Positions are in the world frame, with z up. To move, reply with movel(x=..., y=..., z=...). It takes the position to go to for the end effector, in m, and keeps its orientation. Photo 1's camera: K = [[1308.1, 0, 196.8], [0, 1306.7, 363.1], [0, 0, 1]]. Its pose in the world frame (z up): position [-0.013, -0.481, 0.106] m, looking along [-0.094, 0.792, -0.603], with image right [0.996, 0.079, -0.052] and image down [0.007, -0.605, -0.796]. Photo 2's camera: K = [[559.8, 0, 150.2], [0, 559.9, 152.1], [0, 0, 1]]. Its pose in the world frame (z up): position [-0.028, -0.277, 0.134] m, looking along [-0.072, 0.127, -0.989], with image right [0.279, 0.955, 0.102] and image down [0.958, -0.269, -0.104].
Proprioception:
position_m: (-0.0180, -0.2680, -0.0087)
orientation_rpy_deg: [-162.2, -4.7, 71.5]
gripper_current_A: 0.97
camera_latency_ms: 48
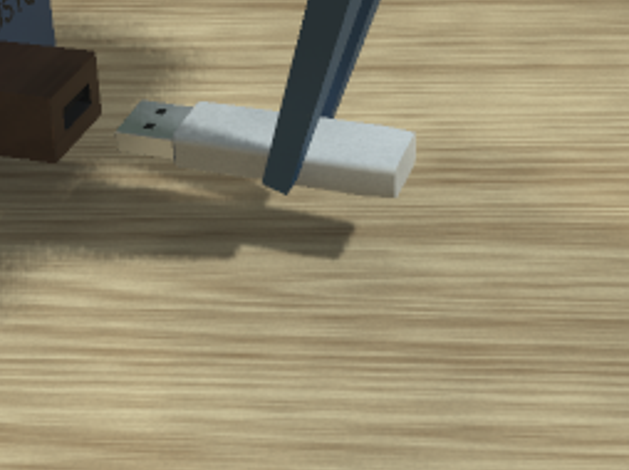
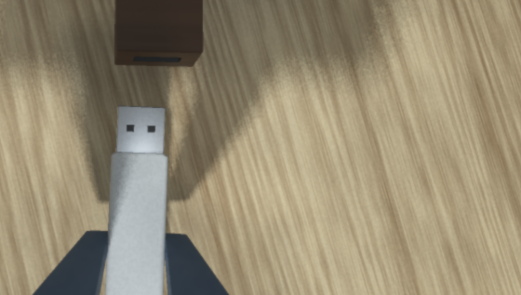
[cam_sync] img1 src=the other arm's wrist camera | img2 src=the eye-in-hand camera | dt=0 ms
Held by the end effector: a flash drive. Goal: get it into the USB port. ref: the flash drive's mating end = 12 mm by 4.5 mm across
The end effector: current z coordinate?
-0.0087
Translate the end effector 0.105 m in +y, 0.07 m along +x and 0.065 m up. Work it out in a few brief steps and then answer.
Now at (-0.0180, -0.2680, -0.0087)
Move by (0.0700, 0.1050, 0.0650)
x: -0.0180 + 0.0700 = 0.0520
y: -0.2680 + 0.1050 = -0.1630
z: -0.0087 + 0.0650 = 0.0563
Answer: movel(x=0.0520, y=-0.1630, z=0.0563)
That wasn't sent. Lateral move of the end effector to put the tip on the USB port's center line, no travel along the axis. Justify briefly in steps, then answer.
Now at (-0.0180, -0.2680, -0.0087)
Move by (0.0011, 0.0038, 0.0004)
x: -0.0180 + 0.0011 = -0.0169
y: -0.2680 + 0.0038 = -0.2642
z: -0.0087 + 0.0004 = -0.0083
Answer: movel(x=-0.0169, y=-0.2642, z=-0.0083)
